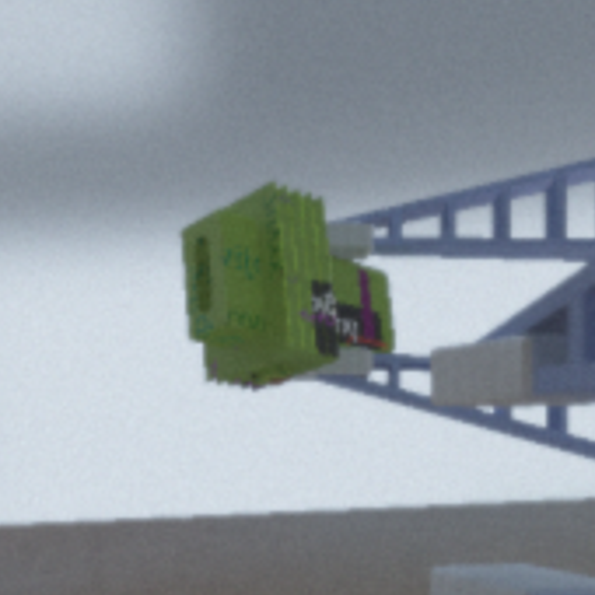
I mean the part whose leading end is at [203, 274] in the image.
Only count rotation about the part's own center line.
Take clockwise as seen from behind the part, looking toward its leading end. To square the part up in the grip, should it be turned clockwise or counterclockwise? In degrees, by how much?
9° counterclockwise
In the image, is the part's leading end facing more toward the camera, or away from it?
toward
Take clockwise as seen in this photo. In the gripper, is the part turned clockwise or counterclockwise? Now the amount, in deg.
9° counterclockwise
